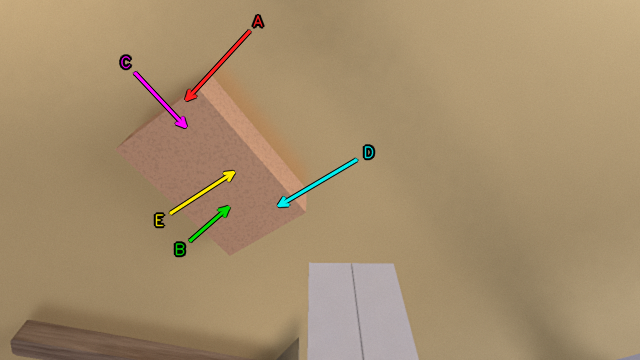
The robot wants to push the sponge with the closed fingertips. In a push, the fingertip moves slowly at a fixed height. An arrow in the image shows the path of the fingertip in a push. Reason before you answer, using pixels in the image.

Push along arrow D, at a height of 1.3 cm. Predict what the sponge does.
Center of mass: (220, 171)
Path: (356, 160) to (279, 205)
Looking along the push, its line passes 4.0 cm left of the center of mass.
Pushing on the left turns it clockwise.
Answer: It slides, and turns clockwise by about 20° (seen from above).
